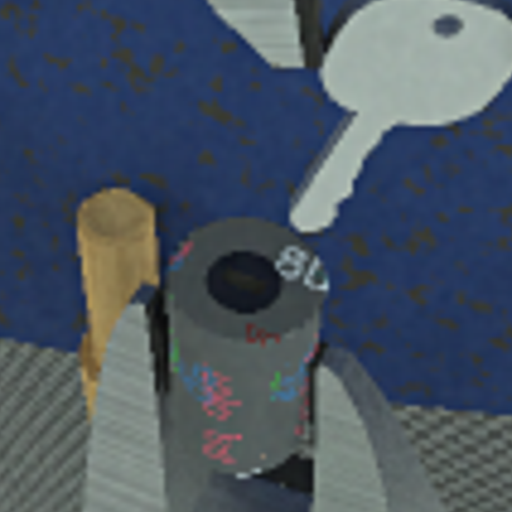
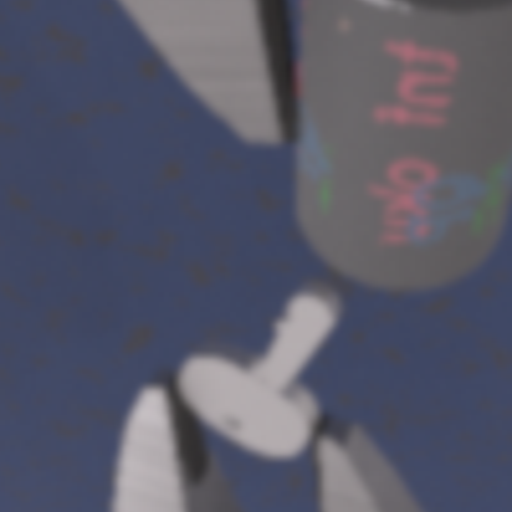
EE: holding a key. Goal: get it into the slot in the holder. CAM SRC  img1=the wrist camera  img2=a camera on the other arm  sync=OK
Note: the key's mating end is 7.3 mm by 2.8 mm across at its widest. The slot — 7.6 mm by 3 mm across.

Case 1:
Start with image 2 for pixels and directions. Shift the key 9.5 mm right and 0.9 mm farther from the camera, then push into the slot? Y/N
No. Swing the key's tail end 17 degrees right, pivoting on its tip. Roll it 25 degrees clockwise, as seen from its tail end. Then make that move, and slide it straight in.
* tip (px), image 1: (304, 224)
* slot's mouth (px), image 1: (244, 281)
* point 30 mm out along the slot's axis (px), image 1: (251, 168)
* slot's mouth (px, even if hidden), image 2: (400, 210)
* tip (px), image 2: (322, 293)
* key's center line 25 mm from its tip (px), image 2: (275, 361)
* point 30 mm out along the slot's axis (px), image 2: (383, 322)
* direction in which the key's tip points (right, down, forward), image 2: [0.40, -0.60, -0.69]
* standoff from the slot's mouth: 21.8 mm
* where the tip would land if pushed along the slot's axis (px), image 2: (328, 208)
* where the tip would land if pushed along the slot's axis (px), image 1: (294, 302)
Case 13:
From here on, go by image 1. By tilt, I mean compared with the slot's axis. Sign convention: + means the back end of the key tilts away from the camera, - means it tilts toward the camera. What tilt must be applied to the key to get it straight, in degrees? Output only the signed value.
+3
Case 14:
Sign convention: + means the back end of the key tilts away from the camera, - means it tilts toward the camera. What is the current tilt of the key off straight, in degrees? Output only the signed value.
-3
